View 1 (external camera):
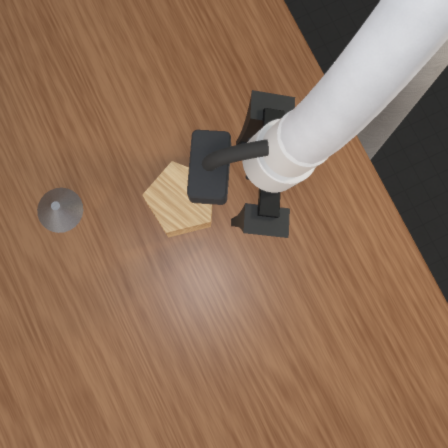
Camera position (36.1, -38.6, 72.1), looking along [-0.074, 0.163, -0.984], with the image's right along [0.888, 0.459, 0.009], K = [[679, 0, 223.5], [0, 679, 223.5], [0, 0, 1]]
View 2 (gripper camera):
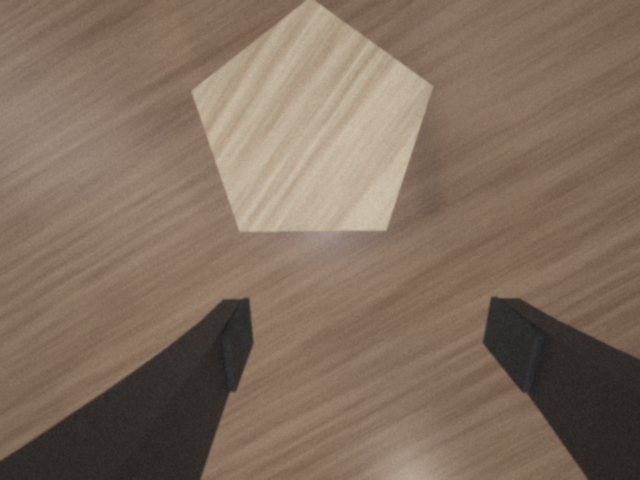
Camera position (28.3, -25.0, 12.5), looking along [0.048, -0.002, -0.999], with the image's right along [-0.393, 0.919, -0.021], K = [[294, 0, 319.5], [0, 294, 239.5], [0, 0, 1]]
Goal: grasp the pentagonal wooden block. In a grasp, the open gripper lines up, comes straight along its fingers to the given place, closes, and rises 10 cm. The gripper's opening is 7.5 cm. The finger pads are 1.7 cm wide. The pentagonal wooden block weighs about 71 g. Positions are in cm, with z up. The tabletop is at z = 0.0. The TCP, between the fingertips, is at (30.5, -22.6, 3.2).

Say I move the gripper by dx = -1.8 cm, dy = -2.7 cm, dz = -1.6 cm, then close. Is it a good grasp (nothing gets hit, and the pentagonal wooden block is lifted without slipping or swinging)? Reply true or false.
true

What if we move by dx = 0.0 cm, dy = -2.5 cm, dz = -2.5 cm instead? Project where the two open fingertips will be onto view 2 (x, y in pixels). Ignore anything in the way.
(211, 277) and (396, 276)

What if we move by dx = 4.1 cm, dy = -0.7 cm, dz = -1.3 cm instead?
(200, 401) and (401, 402)

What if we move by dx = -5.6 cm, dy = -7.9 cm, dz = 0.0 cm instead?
(91, 62) and (328, 57)

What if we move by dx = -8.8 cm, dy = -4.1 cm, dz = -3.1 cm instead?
(260, 65) and (442, 61)

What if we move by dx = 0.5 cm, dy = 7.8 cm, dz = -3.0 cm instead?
(433, 380) and (613, 381)
